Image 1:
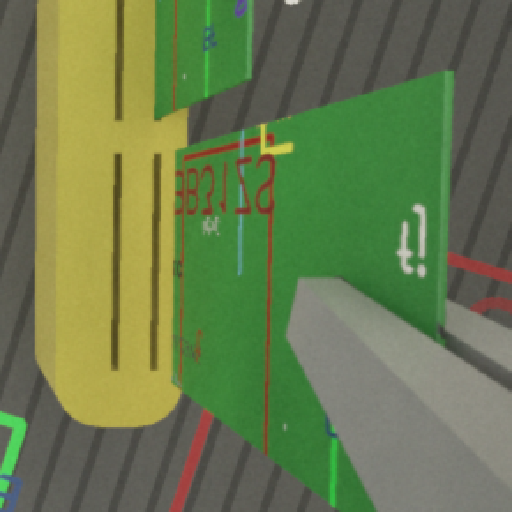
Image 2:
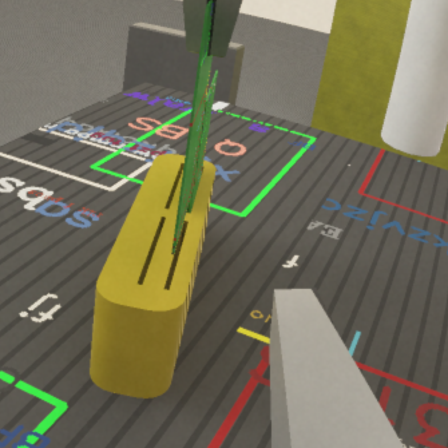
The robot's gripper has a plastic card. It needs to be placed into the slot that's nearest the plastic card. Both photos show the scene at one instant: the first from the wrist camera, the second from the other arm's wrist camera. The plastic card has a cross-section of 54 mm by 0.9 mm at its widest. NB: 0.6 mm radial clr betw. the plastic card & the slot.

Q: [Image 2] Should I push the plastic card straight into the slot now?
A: Yes. It's lined up and straight, so guide it straight in.
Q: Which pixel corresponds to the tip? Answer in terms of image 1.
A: (175, 267)
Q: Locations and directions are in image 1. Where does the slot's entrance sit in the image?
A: (155, 262)
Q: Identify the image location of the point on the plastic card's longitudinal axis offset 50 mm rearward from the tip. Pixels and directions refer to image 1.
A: (278, 291)
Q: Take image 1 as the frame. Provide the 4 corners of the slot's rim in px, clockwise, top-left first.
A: (153, 154), (161, 154), (157, 369), (149, 369)
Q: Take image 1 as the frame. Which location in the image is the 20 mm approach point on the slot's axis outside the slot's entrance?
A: (182, 269)
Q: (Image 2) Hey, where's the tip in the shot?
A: (182, 220)
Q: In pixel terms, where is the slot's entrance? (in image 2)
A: (177, 252)
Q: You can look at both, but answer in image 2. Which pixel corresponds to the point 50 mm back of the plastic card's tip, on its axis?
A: (200, 95)
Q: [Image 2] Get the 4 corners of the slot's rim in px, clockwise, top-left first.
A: (183, 220), (188, 221), (169, 289), (163, 288)
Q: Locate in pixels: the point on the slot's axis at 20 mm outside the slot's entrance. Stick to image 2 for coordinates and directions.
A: (184, 207)
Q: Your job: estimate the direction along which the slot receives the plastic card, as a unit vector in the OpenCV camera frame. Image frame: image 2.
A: [-0.11, 0.85, 0.52]
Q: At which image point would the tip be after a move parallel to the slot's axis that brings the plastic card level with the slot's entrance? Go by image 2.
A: (177, 252)
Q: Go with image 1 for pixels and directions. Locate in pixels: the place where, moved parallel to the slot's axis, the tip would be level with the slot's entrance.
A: (156, 262)
